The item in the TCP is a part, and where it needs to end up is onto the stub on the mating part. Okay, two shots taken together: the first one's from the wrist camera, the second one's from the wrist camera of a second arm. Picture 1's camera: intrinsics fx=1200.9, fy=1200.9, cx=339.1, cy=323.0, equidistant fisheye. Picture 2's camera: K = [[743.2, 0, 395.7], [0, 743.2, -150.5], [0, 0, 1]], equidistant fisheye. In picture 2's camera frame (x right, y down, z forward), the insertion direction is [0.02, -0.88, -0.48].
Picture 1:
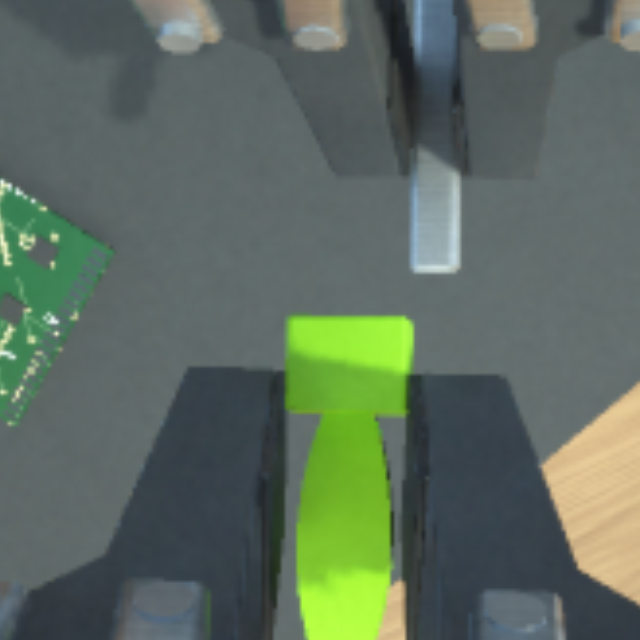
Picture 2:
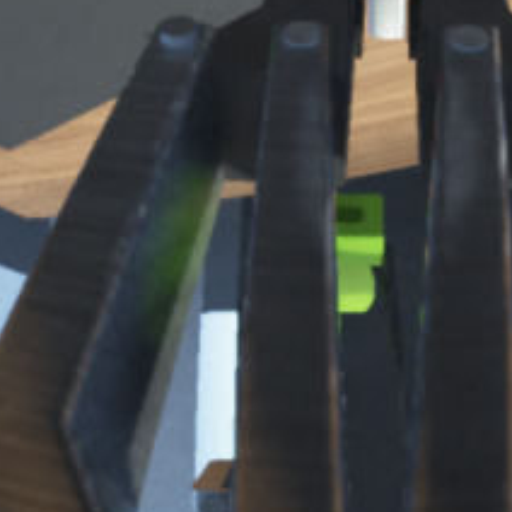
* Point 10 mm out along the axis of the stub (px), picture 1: (432, 342)
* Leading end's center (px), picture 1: (352, 321)
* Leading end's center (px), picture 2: (344, 214)

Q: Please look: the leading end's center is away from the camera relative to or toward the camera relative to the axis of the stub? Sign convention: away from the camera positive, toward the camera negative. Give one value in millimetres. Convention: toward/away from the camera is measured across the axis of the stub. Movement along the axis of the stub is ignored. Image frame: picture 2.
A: -34.7
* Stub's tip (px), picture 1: (434, 272)
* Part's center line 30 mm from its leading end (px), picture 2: (349, 289)

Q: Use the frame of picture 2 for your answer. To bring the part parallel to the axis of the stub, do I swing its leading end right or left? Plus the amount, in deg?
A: 0.0°

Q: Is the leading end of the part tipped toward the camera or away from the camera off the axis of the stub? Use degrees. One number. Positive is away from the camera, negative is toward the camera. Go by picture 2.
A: 0.0

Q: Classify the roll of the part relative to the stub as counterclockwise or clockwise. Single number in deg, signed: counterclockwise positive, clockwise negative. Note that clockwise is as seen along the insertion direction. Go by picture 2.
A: -3.8
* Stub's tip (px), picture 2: (386, 35)
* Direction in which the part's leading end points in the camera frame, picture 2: [0.02, -0.88, -0.48]
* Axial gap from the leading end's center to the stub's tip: 11.8 mm
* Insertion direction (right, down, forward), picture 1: [0.03, -0.99, 0.13]
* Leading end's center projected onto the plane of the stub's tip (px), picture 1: (355, 218)
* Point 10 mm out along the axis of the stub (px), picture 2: (386, 70)
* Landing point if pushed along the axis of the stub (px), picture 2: (342, 176)

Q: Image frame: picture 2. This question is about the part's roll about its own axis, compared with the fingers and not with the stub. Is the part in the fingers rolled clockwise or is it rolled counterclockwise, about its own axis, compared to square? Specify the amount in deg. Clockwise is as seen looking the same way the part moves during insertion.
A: Counterclockwise, 7.5°
